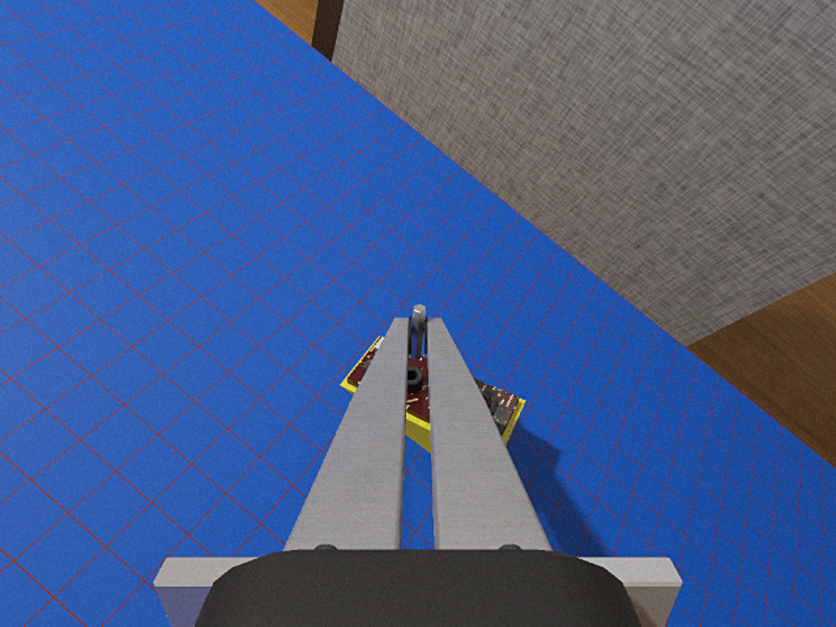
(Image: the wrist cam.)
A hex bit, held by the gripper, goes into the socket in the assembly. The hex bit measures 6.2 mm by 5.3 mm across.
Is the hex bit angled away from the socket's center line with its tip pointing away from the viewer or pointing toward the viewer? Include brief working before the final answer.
If it were straight, the hex bit would be seen about 37° from end-on
It's seen about 44° from end-on
Its back end leans 44 - 37 = 7° away from the viewer, so its tip points toward the viewer
Final answer: Toward
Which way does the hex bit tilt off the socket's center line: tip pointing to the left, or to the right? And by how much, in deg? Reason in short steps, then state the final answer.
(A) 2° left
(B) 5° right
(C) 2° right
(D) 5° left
Tip at [415, 356]
30 mm back along its center line: [419, 308]
If it were straight, that would be at [414, 314]
The difference has a component of 5.7 px to the right
At about 2.28 px/mm, that's 5.7 / 2.28 = 2.5 mm
Its back end leans asin(2.5 / 30) = 5° that way, so its tip points to the left
Final answer: D
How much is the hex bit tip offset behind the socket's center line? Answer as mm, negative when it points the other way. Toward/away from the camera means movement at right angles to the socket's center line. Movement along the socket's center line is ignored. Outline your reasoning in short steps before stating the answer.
Tip at [415, 356], socket at [411, 374]
Gap along the axis ≈ 10.5 mm
Pushed straight in, it lands at [415, 368]
Its miss has a component of 5.9 px away from the viewer
Scale that way ≈ 1.65 px/mm
Offset = 5.9 / 1.65 = 3.6 mm
Final answer: 3.6
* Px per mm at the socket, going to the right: 2.0
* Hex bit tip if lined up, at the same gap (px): [411, 362]
